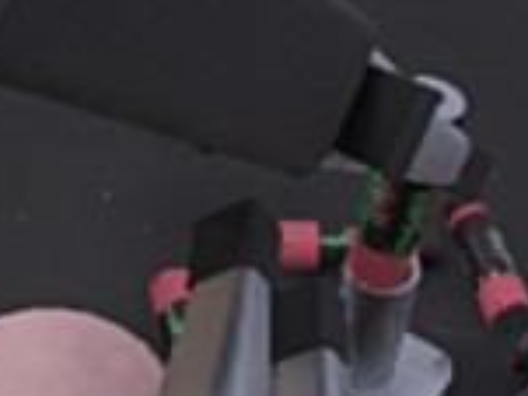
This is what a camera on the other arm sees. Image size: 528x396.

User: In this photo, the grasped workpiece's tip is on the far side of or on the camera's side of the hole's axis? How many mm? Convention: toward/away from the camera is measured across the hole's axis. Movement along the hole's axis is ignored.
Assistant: camera's side, 3.1 mm
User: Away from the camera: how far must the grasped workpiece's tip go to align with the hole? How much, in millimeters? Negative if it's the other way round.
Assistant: 3.1
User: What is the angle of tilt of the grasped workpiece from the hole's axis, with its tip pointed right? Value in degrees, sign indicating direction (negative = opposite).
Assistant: -5
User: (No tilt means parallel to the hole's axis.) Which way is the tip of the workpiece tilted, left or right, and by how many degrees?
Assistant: Left, 5 degrees
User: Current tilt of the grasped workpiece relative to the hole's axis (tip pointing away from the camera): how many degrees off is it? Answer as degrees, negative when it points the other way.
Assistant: 3
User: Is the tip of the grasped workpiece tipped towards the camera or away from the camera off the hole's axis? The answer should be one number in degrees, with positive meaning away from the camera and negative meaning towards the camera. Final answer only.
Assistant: 3
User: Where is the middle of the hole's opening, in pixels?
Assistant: (383, 265)
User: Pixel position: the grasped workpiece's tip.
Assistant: (376, 267)
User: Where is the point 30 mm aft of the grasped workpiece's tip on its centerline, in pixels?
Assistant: (399, 197)
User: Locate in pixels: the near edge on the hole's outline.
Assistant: (378, 287)
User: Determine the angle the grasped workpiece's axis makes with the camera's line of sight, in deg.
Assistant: 42°
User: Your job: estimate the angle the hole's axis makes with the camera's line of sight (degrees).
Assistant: 45°
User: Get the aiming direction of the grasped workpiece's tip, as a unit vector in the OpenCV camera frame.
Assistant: [-0.15, 0.68, 0.72]
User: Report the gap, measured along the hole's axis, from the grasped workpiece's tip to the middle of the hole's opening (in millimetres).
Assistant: 2.0 mm
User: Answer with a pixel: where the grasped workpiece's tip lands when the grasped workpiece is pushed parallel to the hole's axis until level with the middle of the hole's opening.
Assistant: (375, 271)
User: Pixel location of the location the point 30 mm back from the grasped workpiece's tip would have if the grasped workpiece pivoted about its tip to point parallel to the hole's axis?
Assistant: (391, 191)
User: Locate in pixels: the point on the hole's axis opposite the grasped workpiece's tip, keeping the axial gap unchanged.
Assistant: (384, 261)
